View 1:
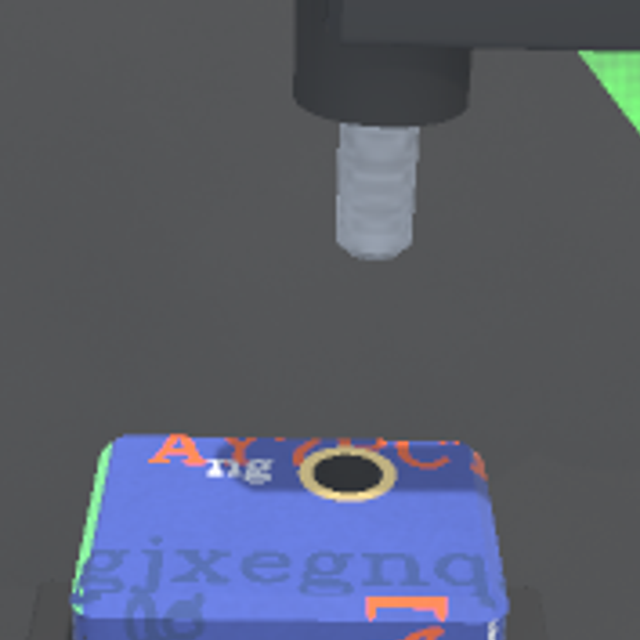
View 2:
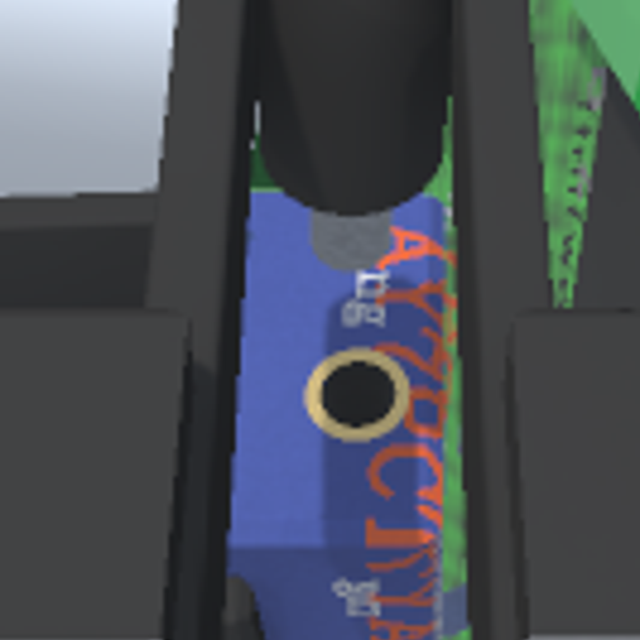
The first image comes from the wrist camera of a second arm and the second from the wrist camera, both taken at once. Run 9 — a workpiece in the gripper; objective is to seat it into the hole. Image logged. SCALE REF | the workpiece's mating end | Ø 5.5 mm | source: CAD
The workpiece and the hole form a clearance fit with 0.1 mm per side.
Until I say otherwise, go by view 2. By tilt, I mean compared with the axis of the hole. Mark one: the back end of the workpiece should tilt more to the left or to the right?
left
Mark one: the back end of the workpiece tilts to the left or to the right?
right
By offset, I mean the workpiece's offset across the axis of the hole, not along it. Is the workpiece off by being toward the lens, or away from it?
Toward the lens, 1.2 mm.
